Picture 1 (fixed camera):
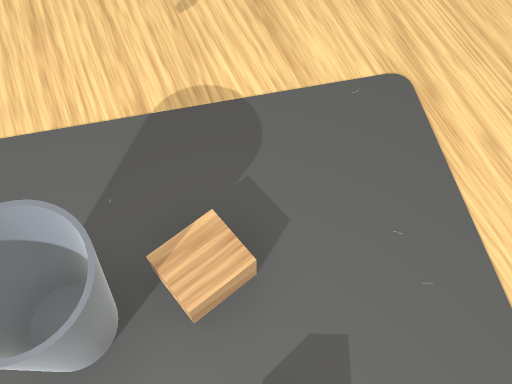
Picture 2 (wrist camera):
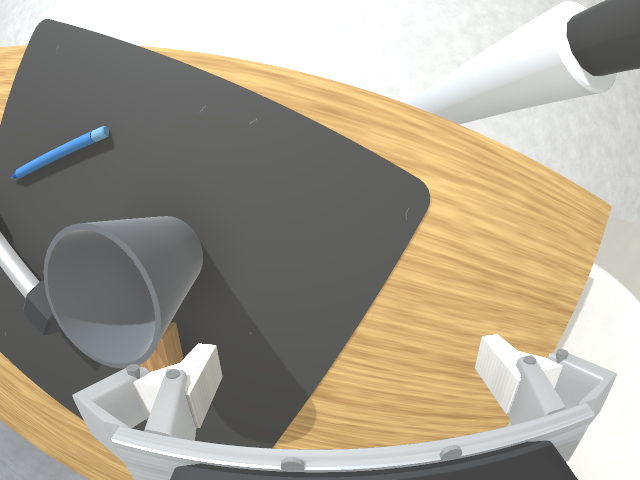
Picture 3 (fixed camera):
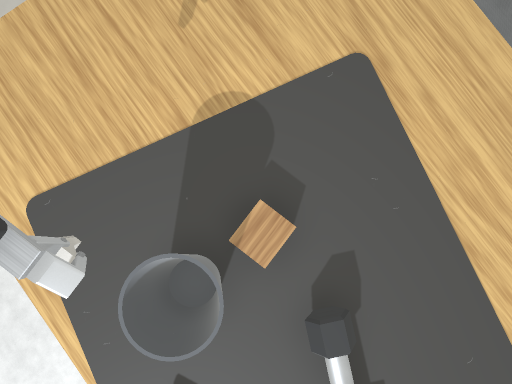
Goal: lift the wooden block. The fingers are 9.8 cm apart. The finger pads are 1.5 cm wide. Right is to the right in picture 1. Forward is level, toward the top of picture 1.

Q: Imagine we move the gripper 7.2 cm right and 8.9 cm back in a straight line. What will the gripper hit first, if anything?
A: Nothing
